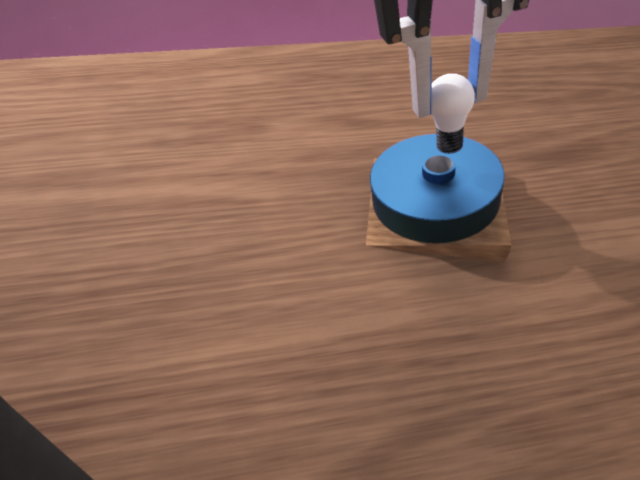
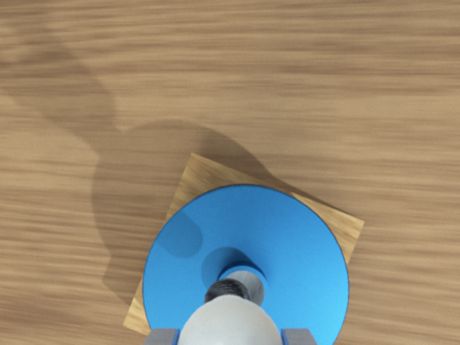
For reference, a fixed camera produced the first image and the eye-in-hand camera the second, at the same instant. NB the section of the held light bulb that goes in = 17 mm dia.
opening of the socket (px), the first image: (438, 164)
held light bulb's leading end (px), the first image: (449, 146)
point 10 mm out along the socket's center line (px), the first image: (439, 152)
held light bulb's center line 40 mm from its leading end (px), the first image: (450, 90)
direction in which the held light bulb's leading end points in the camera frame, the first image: [0.18, 0.67, 0.72]
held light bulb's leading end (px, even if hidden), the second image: (227, 300)
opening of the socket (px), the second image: (242, 293)
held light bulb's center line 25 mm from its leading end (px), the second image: (229, 334)
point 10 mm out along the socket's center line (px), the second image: (243, 302)
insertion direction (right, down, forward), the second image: [0.00, 0.00, 1.00]
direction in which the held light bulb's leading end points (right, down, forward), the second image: [-0.03, -0.01, 1.00]
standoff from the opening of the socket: 14.8 mm
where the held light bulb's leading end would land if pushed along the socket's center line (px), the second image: (227, 286)
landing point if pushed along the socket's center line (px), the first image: (448, 164)

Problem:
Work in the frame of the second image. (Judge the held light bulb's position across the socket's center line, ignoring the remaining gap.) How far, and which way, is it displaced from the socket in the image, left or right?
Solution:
5.7 mm left

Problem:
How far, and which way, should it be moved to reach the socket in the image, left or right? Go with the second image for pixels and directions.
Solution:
5.7 mm right

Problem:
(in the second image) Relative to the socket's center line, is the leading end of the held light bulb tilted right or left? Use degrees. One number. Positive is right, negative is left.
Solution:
-2

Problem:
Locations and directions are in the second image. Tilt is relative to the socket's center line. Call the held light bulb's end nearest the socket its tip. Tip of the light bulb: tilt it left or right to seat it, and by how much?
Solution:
Right by 2°

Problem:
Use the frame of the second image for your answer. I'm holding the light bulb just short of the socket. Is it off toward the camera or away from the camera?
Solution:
It's off toward the camera.

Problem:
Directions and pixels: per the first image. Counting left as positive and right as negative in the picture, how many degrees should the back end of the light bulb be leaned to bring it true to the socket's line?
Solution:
-2°

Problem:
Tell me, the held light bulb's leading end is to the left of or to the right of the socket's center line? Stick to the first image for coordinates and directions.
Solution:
right
